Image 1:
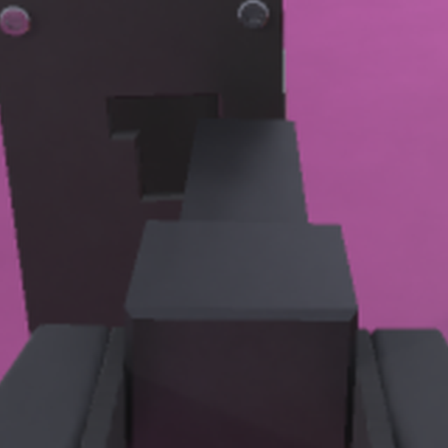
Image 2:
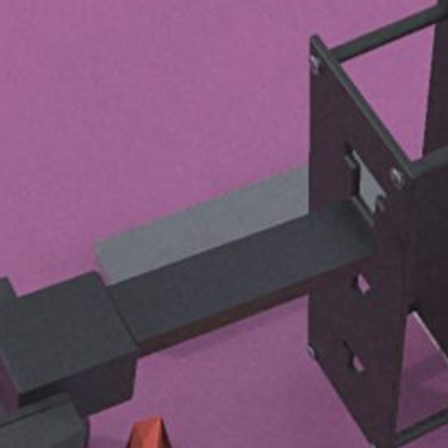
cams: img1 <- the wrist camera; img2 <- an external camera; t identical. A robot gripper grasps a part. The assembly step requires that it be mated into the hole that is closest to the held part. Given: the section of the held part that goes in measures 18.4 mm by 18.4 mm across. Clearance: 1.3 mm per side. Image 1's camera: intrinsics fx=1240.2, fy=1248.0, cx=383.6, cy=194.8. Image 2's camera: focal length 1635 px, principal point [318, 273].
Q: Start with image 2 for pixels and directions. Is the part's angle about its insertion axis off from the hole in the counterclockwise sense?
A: No.
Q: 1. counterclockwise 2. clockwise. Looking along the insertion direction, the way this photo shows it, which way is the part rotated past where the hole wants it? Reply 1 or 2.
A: 2
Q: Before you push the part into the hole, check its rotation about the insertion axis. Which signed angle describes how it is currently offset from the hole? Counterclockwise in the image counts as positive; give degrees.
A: -4°
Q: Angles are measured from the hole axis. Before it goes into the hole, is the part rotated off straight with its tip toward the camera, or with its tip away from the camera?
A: It's rotated with its tip away from the camera.
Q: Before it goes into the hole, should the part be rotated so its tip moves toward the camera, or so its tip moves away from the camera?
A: It should be rotated so its tip moves toward the camera.
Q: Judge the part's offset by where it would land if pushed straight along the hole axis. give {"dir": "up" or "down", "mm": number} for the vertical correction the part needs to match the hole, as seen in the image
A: {"dir": "up", "mm": 13.3}
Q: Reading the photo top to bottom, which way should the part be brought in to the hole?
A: Toward the top
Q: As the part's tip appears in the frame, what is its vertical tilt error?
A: Tip tilted down
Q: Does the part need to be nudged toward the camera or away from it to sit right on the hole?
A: Away from it
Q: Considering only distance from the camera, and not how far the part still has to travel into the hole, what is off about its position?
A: It is too close to the camera
